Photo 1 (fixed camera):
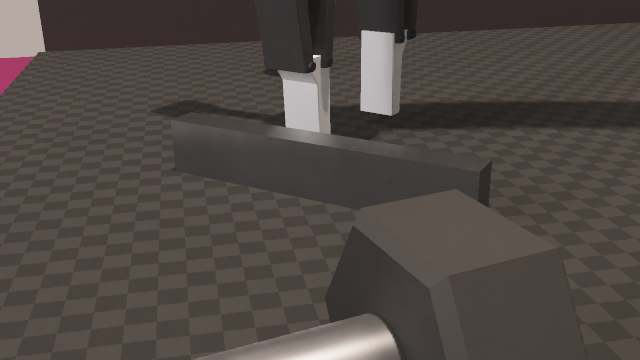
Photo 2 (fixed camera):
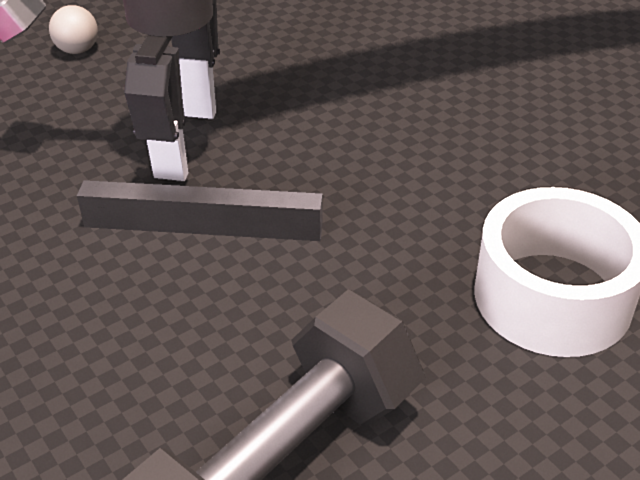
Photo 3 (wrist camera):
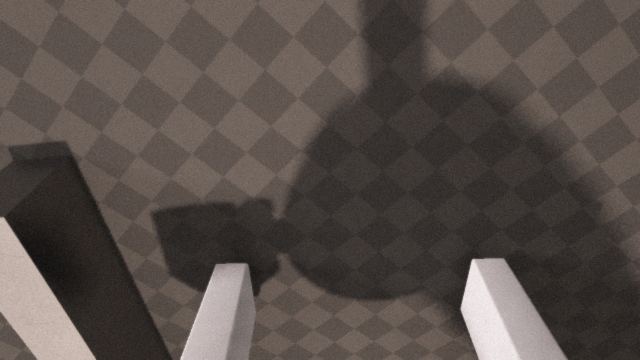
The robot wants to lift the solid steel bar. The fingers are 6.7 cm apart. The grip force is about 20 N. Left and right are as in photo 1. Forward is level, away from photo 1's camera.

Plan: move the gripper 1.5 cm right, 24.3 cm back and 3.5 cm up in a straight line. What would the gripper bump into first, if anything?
The solid steel bar
